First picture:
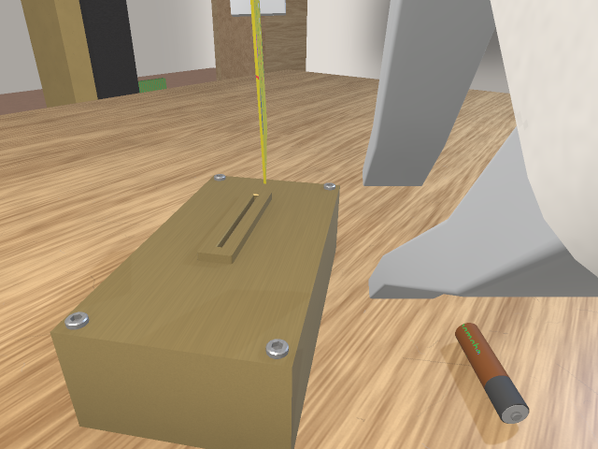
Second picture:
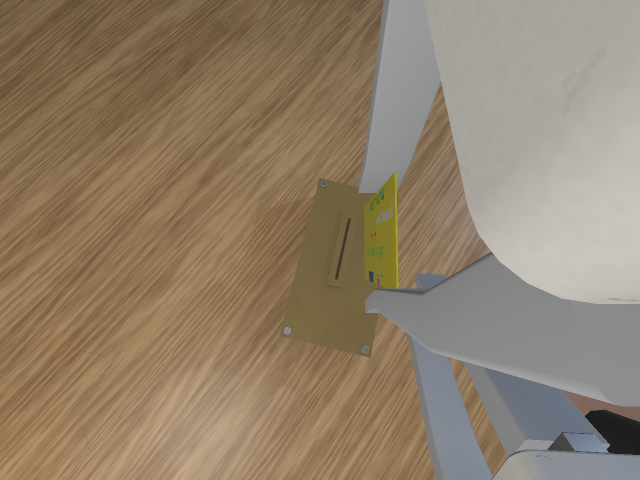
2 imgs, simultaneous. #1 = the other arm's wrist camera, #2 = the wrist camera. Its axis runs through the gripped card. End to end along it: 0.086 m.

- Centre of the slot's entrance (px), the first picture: (239, 217)
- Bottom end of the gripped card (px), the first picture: (265, 151)
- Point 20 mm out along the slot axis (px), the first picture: (237, 176)
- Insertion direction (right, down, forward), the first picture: [-0.02, 0.89, 0.45]
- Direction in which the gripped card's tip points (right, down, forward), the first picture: [0.01, 0.80, 0.59]
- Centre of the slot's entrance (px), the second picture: (343, 247)
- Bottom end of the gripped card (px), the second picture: (365, 242)
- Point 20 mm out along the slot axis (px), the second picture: (346, 242)
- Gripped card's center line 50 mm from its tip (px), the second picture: (379, 237)
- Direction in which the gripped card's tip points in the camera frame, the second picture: [0.00, 0.07, 1.00]
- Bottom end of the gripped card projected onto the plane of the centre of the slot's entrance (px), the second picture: (357, 250)
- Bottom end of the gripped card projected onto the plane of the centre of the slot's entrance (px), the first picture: (267, 219)

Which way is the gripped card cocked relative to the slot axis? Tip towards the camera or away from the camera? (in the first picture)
Away

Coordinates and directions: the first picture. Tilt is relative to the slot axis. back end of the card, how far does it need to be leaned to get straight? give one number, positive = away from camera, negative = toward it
+9.2°

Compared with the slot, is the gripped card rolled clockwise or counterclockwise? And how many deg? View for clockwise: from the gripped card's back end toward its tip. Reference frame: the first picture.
Counterclockwise, 13.3 deg

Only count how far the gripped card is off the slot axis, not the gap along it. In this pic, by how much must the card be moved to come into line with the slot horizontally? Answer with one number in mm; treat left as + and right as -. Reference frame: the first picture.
+12.3 mm

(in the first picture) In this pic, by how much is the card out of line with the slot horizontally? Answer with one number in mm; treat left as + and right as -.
-12.3 mm

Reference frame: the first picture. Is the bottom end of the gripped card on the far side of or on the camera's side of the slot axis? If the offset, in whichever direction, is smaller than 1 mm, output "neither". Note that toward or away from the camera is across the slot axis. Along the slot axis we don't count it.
Camera's side

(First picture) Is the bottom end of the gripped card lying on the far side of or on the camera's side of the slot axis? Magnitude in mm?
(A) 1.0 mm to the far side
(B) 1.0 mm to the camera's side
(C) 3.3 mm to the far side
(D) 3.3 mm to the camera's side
D

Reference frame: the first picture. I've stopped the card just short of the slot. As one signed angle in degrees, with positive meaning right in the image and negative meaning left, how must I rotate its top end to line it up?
2.8°

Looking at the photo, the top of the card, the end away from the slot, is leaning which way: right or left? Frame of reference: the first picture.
left
